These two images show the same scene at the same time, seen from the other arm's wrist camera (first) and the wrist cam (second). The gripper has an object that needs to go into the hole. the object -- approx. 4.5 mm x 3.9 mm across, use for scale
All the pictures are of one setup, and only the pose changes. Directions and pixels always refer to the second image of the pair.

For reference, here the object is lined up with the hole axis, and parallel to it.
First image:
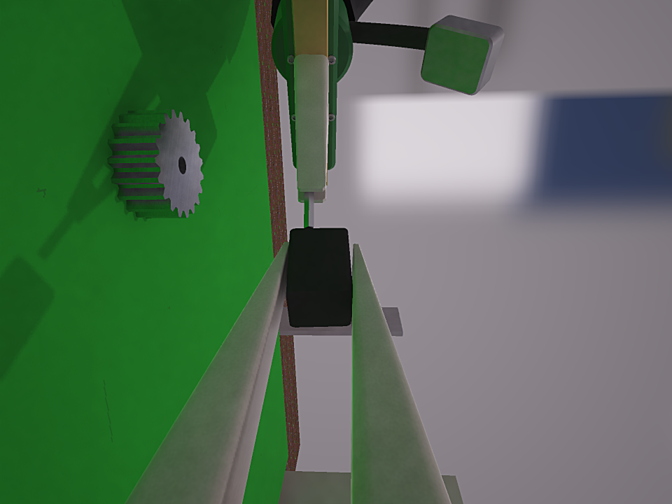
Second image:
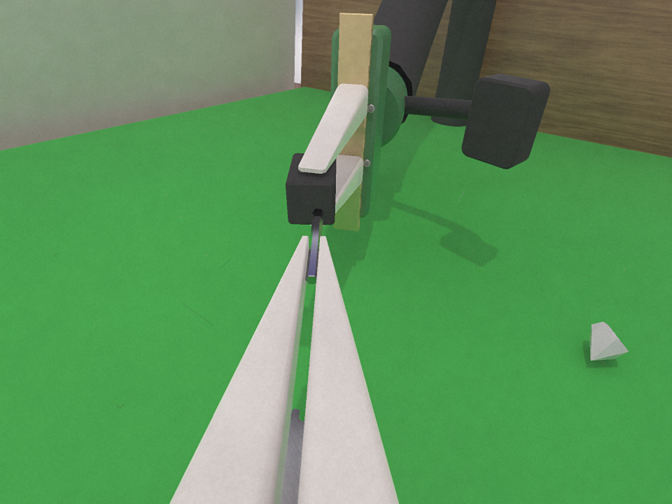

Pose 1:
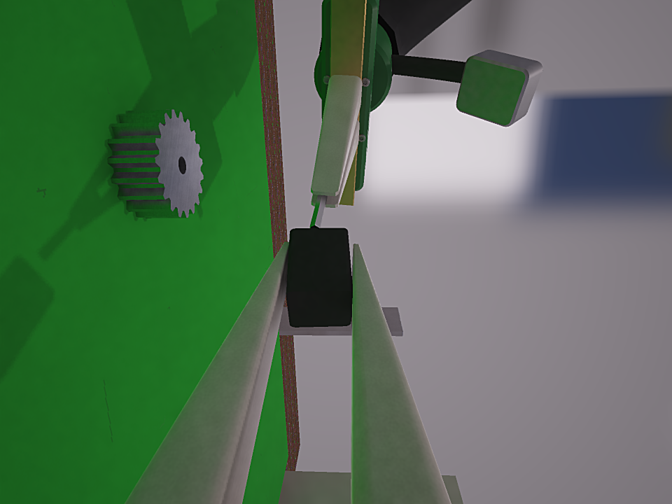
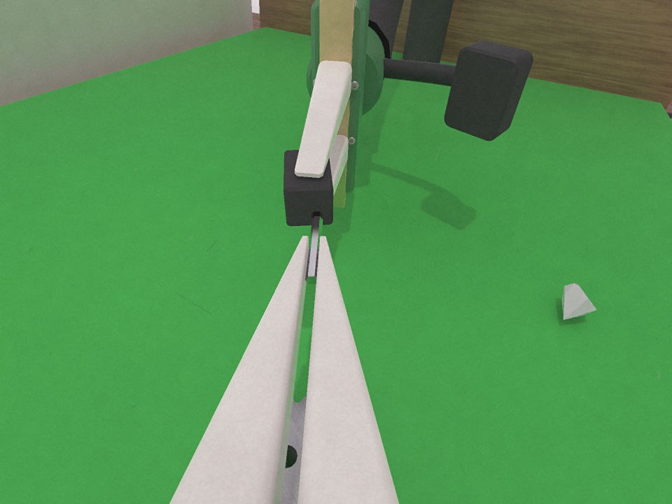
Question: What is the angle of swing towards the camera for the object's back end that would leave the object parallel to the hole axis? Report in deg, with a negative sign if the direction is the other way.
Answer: -9

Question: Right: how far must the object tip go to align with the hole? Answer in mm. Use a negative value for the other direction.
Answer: 0
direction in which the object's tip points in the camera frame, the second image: [0.02, -0.60, 0.80]
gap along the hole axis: 5 mm

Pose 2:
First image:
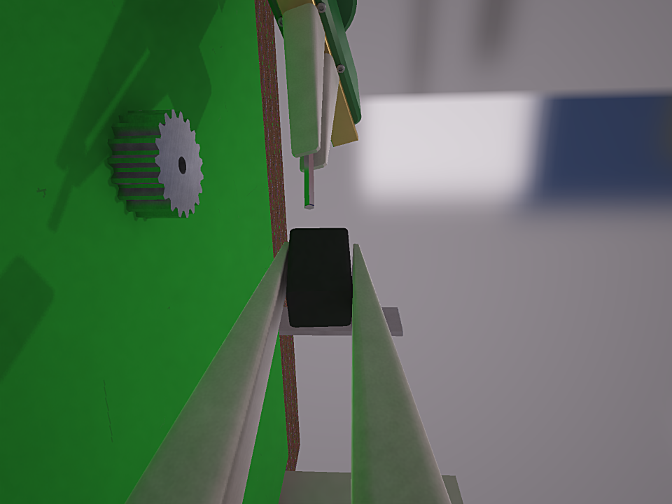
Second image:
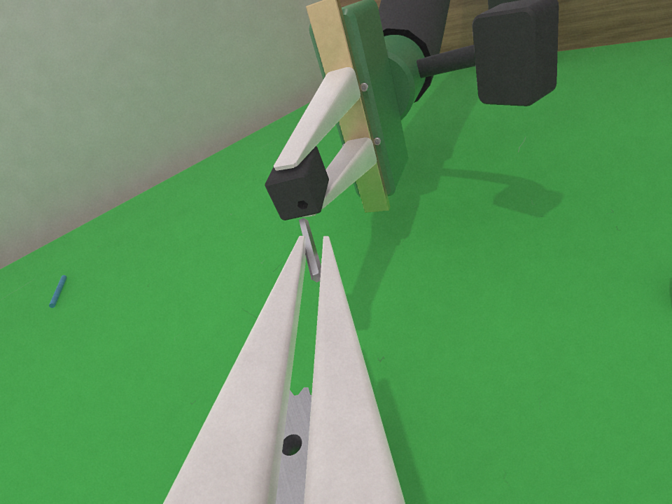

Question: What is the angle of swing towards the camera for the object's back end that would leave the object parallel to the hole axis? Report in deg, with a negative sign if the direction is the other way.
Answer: -10

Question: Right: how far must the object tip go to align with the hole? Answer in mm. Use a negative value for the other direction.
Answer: -2
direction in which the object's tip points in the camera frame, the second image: [-0.20, -0.55, 0.81]
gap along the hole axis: 15 mm
